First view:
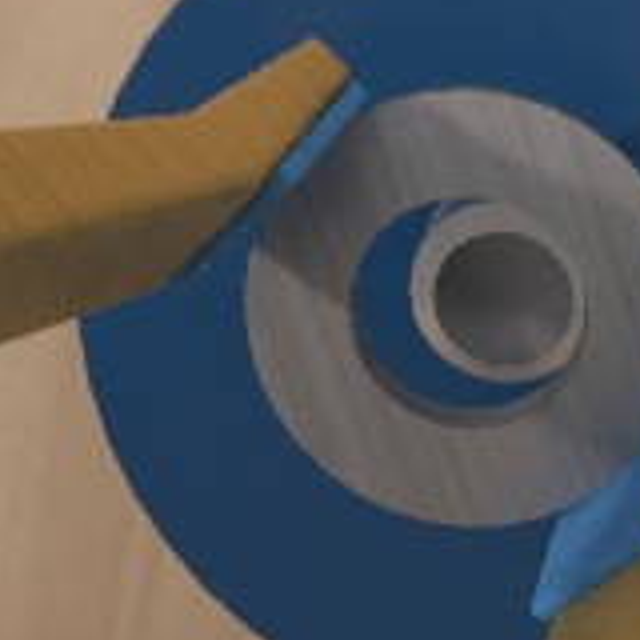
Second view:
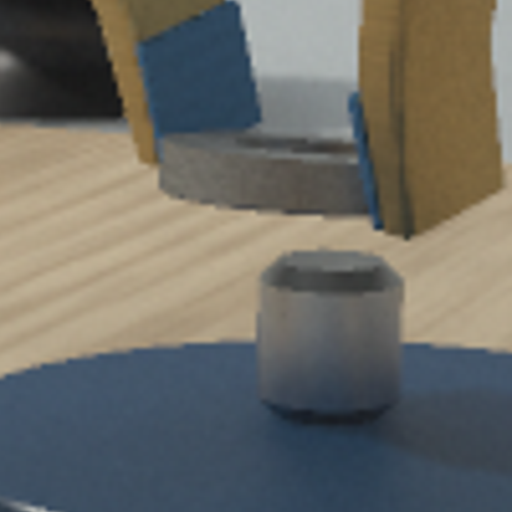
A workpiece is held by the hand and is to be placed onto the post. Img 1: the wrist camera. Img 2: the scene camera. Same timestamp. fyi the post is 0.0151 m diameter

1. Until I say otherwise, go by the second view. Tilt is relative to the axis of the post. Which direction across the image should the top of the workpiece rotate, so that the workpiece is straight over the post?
Left
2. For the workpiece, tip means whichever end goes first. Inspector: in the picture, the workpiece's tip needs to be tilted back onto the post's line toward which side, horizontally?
Right
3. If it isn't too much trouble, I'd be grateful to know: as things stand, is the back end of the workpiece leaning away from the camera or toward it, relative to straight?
Away
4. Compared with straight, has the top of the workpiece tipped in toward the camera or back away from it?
It has tipped 4 degrees back away from the camera.
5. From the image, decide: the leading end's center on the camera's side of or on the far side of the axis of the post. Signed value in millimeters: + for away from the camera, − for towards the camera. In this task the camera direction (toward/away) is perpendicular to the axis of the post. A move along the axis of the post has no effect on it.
1.9
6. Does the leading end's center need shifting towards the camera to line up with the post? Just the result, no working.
yes
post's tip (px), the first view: [503, 300]
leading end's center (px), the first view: [470, 299]
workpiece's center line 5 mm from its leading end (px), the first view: [468, 313]
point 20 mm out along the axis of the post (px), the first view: [488, 385]
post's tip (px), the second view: [331, 259]
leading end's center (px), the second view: [312, 199]
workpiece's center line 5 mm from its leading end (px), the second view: [315, 151]
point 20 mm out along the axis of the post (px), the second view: [334, 67]
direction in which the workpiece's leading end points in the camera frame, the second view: [-0.06, 1.00, 0.06]
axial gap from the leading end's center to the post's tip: 6.0 mm
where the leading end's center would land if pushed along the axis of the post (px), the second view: [311, 255]
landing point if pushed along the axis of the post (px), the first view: [476, 277]
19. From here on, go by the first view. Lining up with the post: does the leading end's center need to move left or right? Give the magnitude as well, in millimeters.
right, 2.4 mm
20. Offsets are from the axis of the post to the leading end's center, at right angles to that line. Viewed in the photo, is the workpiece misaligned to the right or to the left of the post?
Left
